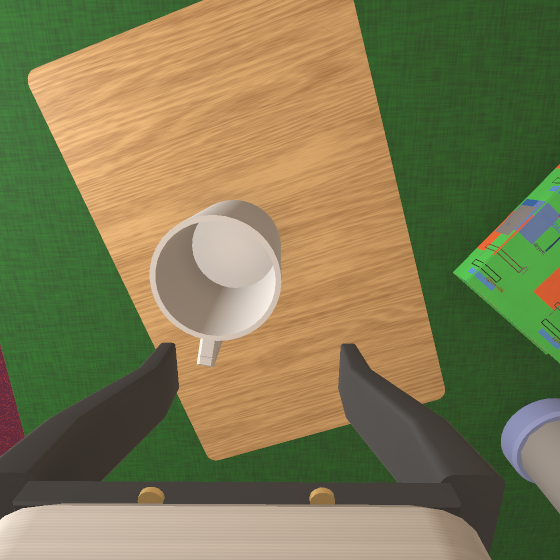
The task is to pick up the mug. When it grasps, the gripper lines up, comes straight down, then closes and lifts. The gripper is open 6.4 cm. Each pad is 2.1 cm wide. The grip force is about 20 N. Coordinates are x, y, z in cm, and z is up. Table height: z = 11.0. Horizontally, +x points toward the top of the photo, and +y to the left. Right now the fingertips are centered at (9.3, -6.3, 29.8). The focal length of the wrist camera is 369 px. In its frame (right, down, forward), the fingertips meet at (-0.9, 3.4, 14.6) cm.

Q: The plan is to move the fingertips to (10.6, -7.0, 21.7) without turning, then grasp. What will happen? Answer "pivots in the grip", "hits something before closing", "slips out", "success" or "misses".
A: misses

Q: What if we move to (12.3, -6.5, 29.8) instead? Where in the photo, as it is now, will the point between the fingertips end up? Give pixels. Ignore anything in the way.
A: (263, 296)

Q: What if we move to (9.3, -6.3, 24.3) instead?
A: (264, 314)

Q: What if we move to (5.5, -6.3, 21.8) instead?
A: (266, 355)

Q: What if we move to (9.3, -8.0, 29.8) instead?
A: (301, 367)

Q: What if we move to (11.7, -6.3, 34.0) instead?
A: (247, 371)

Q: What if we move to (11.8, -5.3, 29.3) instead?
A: (233, 303)

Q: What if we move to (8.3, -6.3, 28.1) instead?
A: (262, 368)

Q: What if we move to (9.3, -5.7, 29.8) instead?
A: (244, 367)
